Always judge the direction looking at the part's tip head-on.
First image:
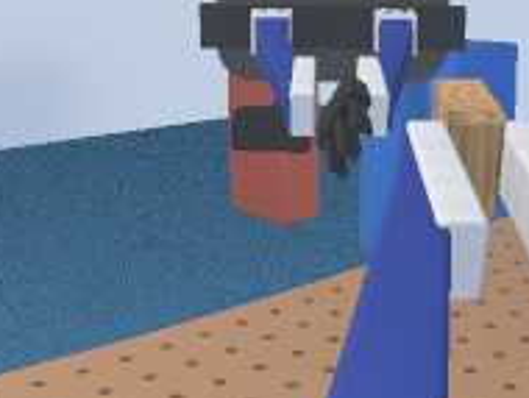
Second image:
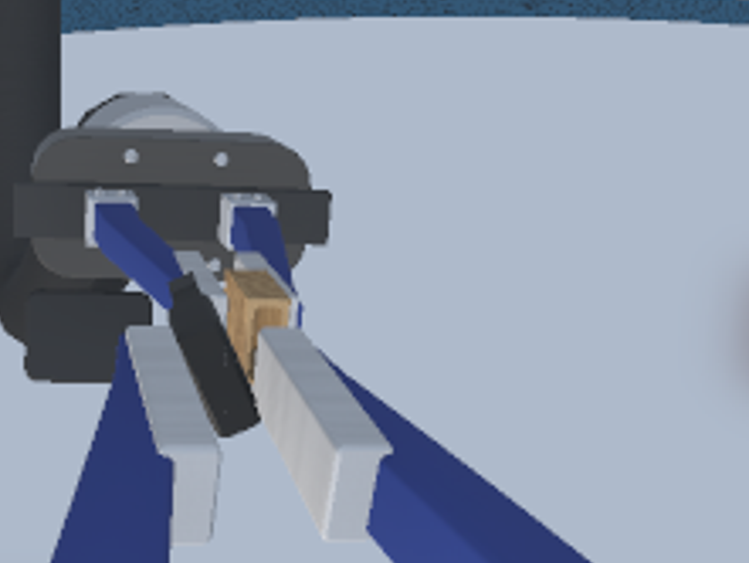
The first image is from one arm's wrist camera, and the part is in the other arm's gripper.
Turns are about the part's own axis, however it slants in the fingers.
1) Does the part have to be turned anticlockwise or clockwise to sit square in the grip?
Anticlockwise
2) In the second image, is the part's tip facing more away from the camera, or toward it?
Away
